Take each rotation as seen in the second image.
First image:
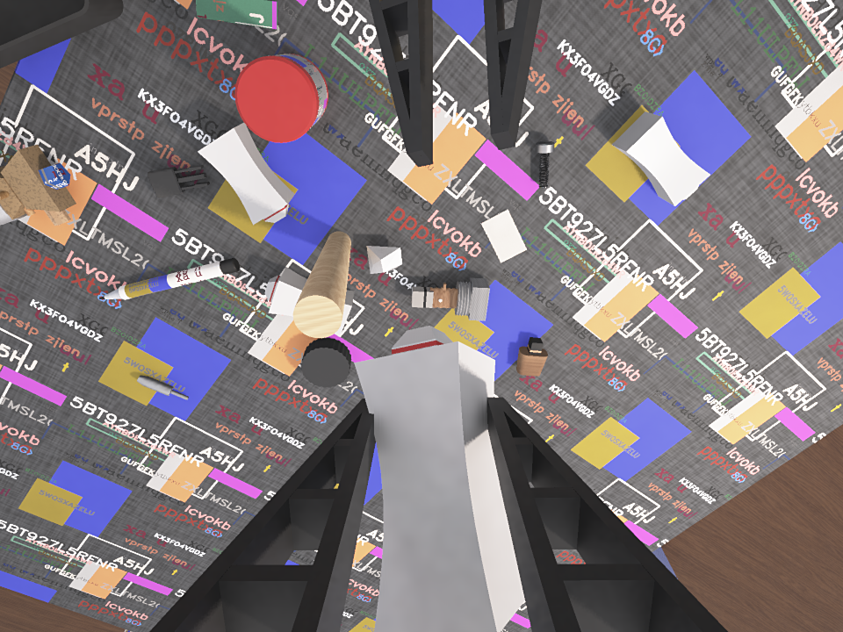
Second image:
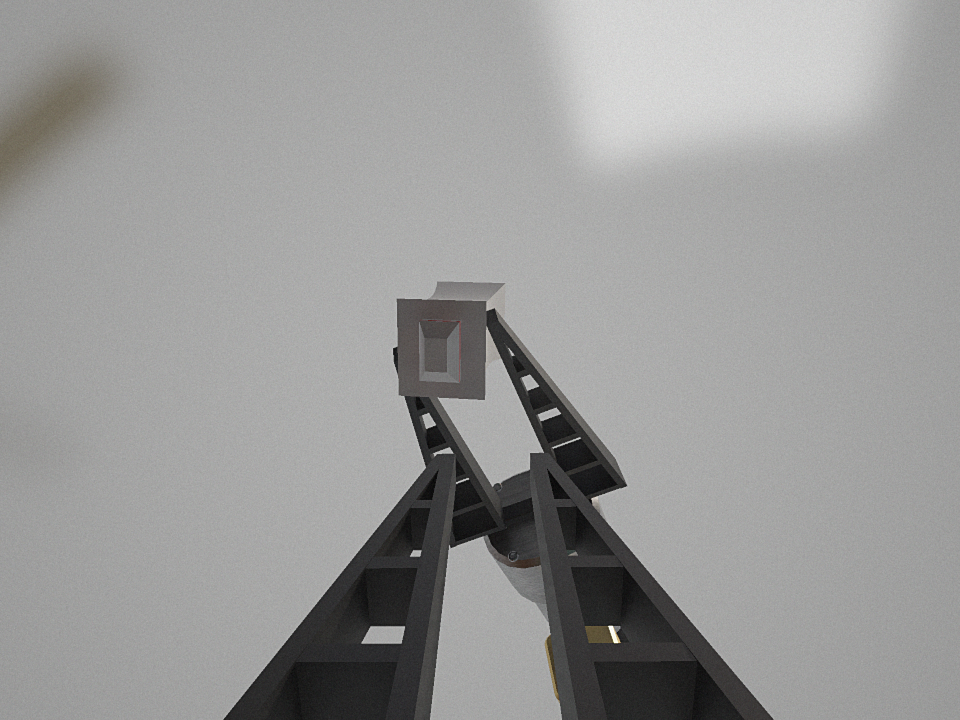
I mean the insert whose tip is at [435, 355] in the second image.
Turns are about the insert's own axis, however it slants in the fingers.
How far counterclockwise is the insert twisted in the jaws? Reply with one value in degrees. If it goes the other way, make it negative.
-23
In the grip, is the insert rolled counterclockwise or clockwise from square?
Clockwise
